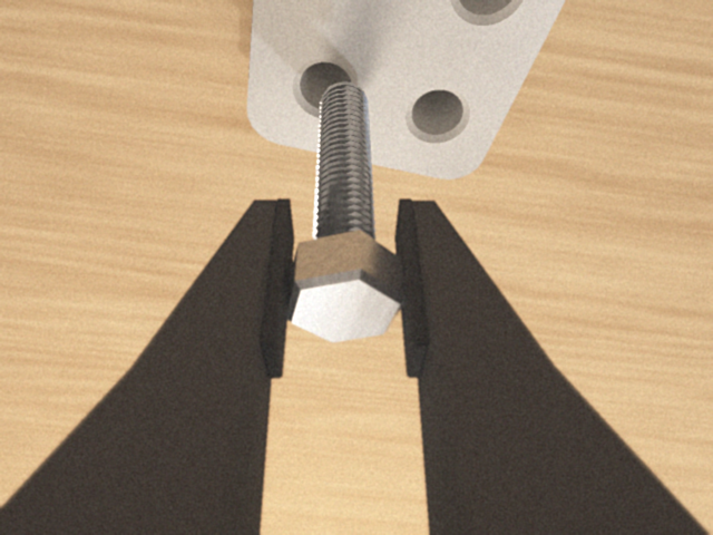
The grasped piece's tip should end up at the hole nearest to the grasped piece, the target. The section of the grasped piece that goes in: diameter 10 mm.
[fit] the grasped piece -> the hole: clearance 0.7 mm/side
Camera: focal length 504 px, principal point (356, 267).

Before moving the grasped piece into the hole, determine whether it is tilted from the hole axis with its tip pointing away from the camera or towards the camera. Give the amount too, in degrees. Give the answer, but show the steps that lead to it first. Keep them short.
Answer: Tip at (344, 102)
50 mm back along its center line: (344, 299)
If it were straight, that would be at (319, 296)
The difference has a component of 0.9 px away from the camera
At about 4.24 px/mm, that's 0.9 / 4.24 = 0.2 mm
Its tail end leans asin(0.2 / 50) = 0° that way
So: 0°

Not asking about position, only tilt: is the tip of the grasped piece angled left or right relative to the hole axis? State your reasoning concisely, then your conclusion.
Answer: Tip at (344, 102)
50 mm back along its center line: (344, 299)
If it were straight, that would be at (319, 296)
The difference has a component of 25.4 px right
At about 7.03 px/mm, that's 25.4 / 7.03 = 3.6 mm
Its tail end leans asin(3.6 / 50) = 4° that way, so its tip points left
So: left

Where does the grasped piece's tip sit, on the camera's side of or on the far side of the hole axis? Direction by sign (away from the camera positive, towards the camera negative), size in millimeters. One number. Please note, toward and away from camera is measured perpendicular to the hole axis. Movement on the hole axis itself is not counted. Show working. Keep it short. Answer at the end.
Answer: Tip at (344, 102), hole at (325, 90)
Gap along the axis ≈ 5.0 mm
Pushed straight in, it lands at (346, 89)
Its miss has a component of 4.7 px towards the camera
Scale that way ≈ 4.27 px/mm
Offset = 4.7 / 4.27 = 1.1 mm
So: -1.1

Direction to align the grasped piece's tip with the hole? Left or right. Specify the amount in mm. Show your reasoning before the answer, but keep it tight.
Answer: Tip at (344, 102), hole at (325, 90)
Gap along the axis ≈ 5.0 mm
Pushed straight in, it lands at (346, 89)
Its miss has a component of 20.4 px right
Scale that way ≈ 4.72 px/mm
Offset = 20.4 / 4.72 = 4.3 mm
So: left, 4.3 mm
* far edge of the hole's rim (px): (322, 113)
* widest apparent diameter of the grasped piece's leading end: 46 px
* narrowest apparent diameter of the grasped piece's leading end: 41 px
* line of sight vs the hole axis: 31°
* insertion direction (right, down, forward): [0.06, -0.76, 0.65]
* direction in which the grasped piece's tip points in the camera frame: [-0.02, -0.77, 0.64]
